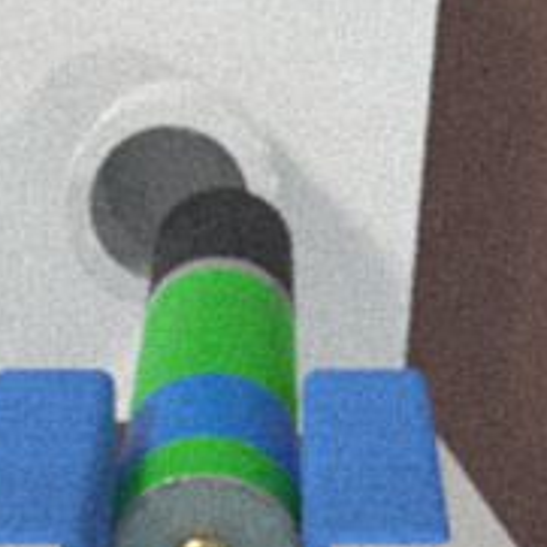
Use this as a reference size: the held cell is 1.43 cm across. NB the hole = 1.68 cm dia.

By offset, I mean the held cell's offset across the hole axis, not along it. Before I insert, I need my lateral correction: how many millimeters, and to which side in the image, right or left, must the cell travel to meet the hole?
5.8 mm, left

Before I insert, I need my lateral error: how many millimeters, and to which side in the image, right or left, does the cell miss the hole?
5.8 mm, right

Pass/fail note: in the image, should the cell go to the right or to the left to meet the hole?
To the left

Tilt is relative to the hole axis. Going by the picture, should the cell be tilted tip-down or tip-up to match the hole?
tip-down

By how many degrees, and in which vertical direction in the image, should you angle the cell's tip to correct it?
15° down

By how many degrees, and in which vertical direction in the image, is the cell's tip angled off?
15° up

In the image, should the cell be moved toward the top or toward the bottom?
Top
